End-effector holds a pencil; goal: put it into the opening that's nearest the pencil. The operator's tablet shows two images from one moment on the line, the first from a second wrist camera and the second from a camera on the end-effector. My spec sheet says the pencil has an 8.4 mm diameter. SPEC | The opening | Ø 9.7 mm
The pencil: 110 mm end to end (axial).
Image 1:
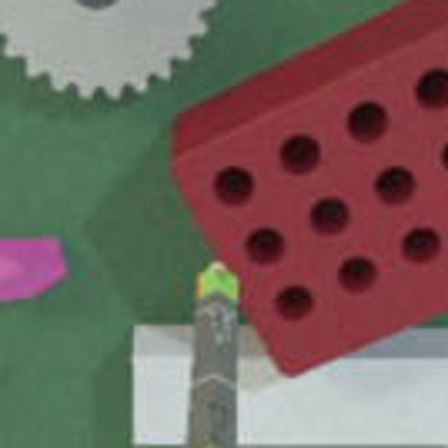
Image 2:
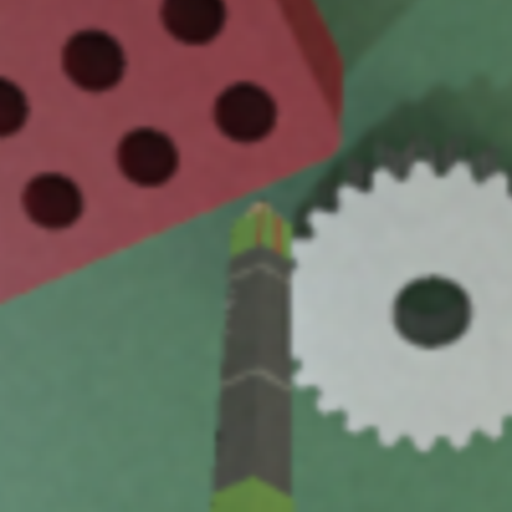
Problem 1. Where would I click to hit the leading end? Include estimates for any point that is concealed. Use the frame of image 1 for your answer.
(217, 262)

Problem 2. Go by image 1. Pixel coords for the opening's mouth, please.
(234, 186)

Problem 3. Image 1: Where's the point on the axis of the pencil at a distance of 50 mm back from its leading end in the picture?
(213, 385)

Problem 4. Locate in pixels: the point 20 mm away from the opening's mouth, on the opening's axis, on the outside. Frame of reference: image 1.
(237, 219)

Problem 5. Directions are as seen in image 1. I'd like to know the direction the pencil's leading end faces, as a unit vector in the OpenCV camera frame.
[-0.02, -0.51, 0.86]

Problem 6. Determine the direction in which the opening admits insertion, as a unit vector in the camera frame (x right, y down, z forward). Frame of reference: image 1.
[-0.06, -0.52, 0.85]

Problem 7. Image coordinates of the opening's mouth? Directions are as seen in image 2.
(245, 112)

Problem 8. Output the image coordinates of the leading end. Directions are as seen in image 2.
(262, 203)

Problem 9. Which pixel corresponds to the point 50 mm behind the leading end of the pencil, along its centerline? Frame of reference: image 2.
(255, 387)

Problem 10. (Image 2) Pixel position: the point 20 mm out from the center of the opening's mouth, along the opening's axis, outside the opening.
(236, 158)

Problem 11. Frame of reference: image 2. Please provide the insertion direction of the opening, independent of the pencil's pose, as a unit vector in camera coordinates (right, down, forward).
[0.02, -0.49, 0.87]

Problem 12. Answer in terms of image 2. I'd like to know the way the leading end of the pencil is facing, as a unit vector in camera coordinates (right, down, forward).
[-0.02, -0.51, 0.86]

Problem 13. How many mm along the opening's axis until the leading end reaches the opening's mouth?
39.8 mm

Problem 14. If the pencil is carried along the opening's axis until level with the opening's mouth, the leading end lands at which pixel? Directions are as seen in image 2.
(277, 105)

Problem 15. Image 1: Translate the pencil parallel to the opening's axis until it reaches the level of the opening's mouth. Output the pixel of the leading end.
(213, 191)

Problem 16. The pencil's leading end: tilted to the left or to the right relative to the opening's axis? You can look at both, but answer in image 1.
Right

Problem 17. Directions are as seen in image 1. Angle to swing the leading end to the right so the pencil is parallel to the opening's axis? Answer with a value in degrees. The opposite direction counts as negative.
-2

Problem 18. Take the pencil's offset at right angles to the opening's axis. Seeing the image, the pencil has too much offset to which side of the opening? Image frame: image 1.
The left

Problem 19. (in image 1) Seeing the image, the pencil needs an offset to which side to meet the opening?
The right

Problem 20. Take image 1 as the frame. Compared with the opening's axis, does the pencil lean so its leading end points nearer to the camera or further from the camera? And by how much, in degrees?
Further, 1°

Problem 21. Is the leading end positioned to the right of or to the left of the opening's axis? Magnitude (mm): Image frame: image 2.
Right, 4.5 mm

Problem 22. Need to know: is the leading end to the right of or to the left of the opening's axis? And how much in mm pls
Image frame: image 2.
Right, 4.5 mm
